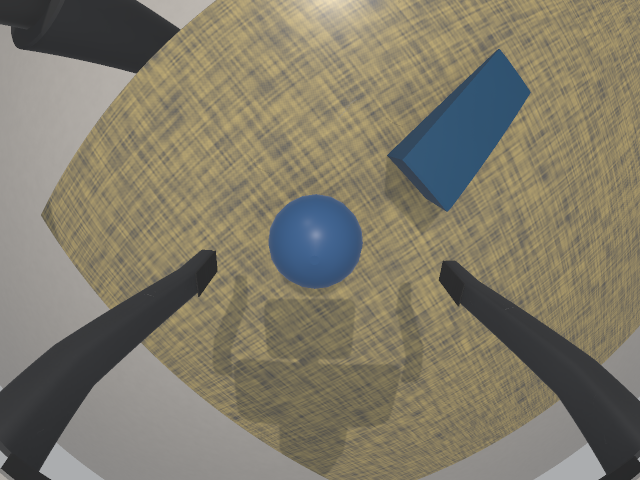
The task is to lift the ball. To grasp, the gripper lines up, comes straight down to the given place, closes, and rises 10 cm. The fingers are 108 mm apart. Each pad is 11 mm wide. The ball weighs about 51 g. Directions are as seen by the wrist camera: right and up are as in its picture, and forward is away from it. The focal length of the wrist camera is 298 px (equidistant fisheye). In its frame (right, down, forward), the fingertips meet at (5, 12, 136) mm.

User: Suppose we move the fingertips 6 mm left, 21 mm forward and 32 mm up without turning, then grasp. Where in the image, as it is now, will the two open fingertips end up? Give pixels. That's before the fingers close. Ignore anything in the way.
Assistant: (220, 199) and (415, 208)

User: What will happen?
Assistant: It slips out as the fingers close.

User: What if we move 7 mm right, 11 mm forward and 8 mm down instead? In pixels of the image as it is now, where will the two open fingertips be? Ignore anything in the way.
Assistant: (237, 274) and (444, 282)

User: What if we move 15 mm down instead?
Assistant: (217, 292) and (439, 300)

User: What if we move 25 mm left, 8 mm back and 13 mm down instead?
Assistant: (163, 288) and (394, 302)

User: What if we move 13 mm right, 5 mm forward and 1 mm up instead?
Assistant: (245, 258) and (459, 266)

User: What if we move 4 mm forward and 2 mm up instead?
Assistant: (219, 256) and (437, 266)

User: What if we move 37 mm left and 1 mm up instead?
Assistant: (151, 257) and (366, 269)

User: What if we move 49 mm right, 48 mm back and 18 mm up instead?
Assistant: (320, 214) and (582, 233)

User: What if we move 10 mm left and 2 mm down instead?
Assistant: (198, 264) and (422, 275)
